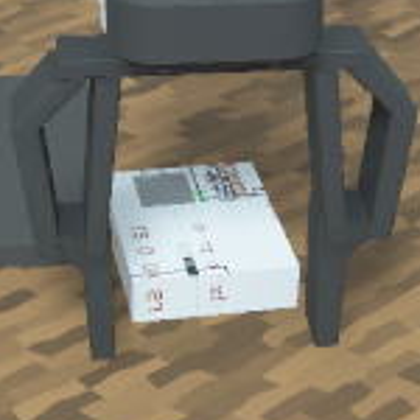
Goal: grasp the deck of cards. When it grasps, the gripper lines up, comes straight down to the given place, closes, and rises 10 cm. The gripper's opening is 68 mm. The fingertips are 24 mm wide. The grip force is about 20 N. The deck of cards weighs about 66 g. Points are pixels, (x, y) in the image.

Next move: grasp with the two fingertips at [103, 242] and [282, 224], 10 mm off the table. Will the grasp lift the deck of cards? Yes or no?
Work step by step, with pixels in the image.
Way in: clear.
The fingers overlap it by 7 mm from their tips.
Width at the pads: 59 mm
Once gripped, the pads press on it head-on.
Weight: about 66 g
Center of mass: [195, 237], 1 mm horizontally from the middle of where it's gripped
The pads can hold that.
Answer: Yes
